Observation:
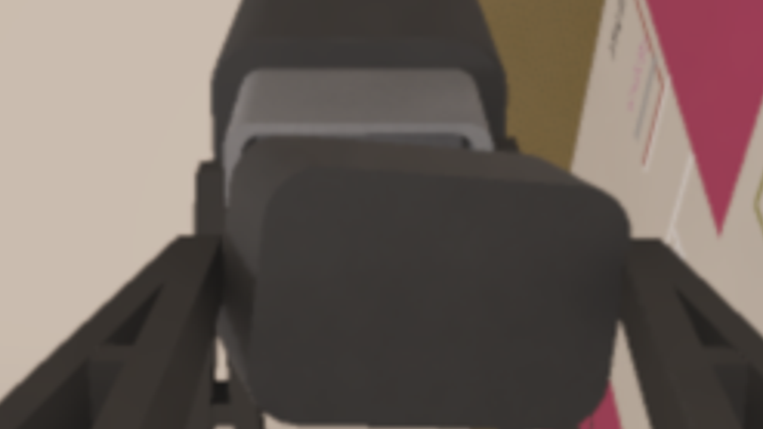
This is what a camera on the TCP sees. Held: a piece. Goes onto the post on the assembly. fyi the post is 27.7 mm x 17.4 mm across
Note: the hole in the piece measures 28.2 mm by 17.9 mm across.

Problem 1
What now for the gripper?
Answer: Tilt the piece's rear end 15° left and 5° farther from the camera, pivoting on its leading end. Turn it 8° counterclockwise, as seen from its rear end. Shift the piece 3.3 mm left and 1.0 mm farther from the camera. Then guide it straight on.
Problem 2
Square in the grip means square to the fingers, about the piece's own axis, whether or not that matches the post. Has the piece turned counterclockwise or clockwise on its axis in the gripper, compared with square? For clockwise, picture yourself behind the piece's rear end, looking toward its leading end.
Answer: clockwise
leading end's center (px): (394, 260)
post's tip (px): (359, 204)
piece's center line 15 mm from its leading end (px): (442, 303)
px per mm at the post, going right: 9.6
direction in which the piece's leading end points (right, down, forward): [-0.30, -0.25, 0.92]
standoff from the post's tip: 20.4 mm
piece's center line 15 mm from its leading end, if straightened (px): (398, 320)
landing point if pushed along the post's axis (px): (391, 194)
